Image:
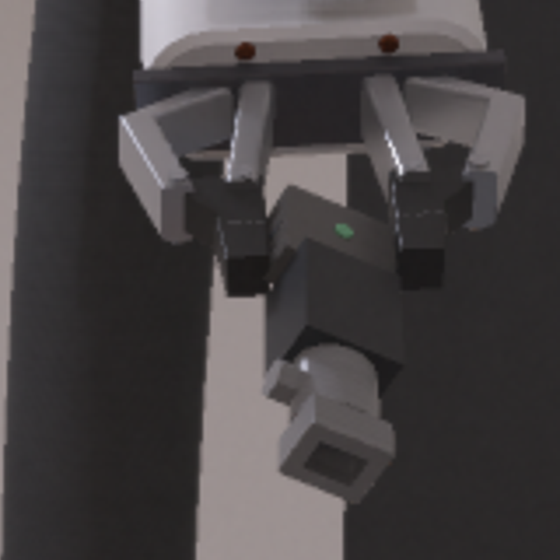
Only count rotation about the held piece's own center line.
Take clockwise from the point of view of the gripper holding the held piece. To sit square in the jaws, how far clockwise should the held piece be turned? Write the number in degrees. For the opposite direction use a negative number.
28
